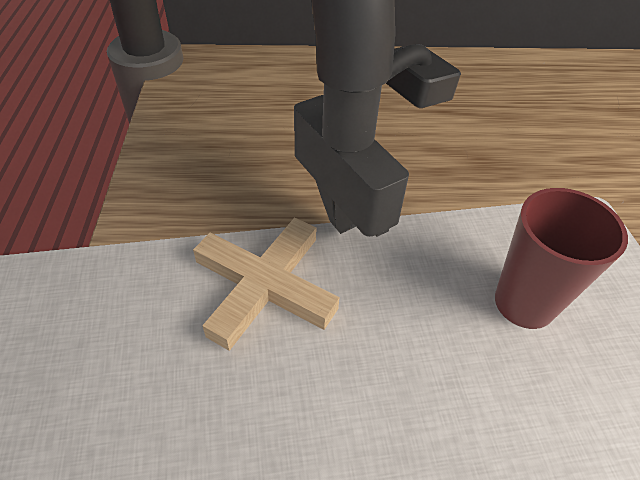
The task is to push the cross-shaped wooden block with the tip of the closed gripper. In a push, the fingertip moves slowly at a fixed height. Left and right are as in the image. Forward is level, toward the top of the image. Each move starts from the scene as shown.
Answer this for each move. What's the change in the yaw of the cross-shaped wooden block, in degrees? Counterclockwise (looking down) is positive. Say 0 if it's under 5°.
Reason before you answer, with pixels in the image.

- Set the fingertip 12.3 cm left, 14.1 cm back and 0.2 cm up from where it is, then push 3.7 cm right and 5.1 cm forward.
Center of mass: (264, 278)
Path: (177, 365) to (235, 306)
The line of the push goes through the center of mass.
That leaves almost no lever to turn it.
Answer: 0

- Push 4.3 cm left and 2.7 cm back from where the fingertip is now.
Center of mass: (264, 278)
Path: (340, 225) to (292, 247)
Looking along the push, its line passes 1.8 cm right of the center of mass.
Pushing on the right turns it counterclockwise.
Answer: 9

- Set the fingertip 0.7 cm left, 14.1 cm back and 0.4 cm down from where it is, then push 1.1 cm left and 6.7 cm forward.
Center of mass: (264, 278)
Path: (334, 370) to (320, 295)
Looking along the push, its line passes 4.4 cm right of the center of mass.
Pushing on the right turns it counterclockwise.
Answer: 28

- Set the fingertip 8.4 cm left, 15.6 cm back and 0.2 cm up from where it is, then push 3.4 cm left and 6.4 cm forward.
Center of mass: (264, 278)
Path: (228, 385) to (194, 308)
Looking along the push, its line passes 6.1 cm left of the center of mass.
Pushing on the left turns it clockwise.
Answer: -21

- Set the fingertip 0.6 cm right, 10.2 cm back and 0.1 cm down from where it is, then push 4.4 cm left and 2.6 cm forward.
Center of mass: (264, 278)
Path: (351, 322) to (297, 294)
Looking along the push, its line passes 0.1 cm right of the center of mass.
That leaves almost no lever to turn it.
Answer: 0

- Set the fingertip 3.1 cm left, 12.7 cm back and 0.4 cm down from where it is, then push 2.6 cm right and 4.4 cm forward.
Center of mass: (264, 278)
Path: (304, 353) to (336, 305)
Looking along the push, its line passes 6.3 cm right of the center of mass.
Pushing on the right turns it counterclockwise.
Answer: 26

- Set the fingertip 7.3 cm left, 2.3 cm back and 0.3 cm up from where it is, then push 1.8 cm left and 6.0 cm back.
Center of mass: (264, 278)
Path: (257, 241) to (229, 297)
Looking along the push, its line passes 1.9 cm right of the center of mass.
Pushing on the right turns it counterclockwise.
Answer: 34

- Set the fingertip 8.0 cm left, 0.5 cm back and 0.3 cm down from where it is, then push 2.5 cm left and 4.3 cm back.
Center of mass: (264, 278)
Path: (252, 230) to (218, 267)
Looking along the push, its line passes 4.2 cm right of the center of mass.
Pushing on the right turns it counterclockwise.
Answer: 25
